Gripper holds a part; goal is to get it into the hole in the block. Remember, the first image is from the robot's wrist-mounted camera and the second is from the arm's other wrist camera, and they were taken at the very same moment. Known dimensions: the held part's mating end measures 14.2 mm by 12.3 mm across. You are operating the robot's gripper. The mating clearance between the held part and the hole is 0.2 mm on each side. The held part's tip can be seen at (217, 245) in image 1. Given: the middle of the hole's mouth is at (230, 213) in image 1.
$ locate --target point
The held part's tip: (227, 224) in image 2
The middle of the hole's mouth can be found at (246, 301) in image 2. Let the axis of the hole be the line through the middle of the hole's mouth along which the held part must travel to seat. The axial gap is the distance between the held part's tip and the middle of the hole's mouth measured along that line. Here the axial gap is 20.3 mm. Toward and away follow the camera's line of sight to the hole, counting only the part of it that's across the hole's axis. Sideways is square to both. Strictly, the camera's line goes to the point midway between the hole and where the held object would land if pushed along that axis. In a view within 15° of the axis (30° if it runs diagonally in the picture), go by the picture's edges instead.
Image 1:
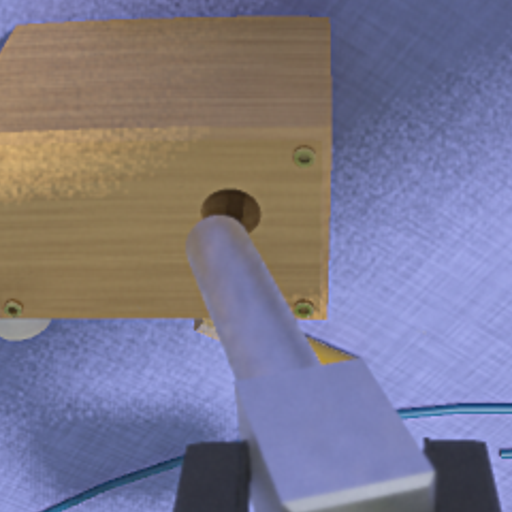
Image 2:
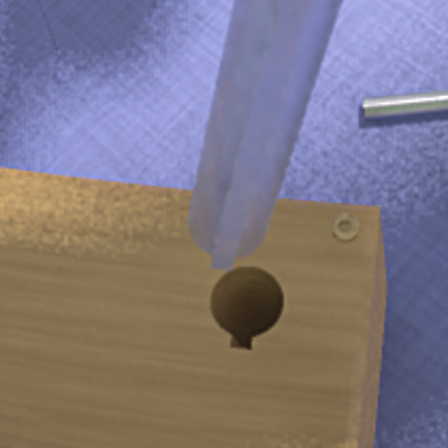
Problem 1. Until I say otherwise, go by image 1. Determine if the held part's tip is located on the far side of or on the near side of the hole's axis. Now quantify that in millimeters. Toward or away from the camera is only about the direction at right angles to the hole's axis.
6.7 mm to the near side
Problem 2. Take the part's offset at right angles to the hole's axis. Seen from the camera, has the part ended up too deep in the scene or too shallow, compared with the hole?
Too shallow
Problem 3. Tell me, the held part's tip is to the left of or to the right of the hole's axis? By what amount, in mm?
1.9 mm left
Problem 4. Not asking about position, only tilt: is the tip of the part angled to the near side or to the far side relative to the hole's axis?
Far side
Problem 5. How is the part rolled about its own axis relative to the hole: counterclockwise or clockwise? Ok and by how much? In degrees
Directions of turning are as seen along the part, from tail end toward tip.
2 degrees counterclockwise
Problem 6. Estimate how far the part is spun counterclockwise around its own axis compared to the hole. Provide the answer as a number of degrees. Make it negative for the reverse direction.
2
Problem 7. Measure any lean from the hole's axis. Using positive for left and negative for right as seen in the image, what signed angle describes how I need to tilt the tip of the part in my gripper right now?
-13°
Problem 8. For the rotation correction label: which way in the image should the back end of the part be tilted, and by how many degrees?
Left, 13°
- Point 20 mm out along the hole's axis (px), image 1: (223, 272)
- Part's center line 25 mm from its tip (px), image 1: (242, 299)
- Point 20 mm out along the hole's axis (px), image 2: (226, 267)
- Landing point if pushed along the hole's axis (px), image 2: (246, 263)
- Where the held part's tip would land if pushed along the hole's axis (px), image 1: (225, 186)
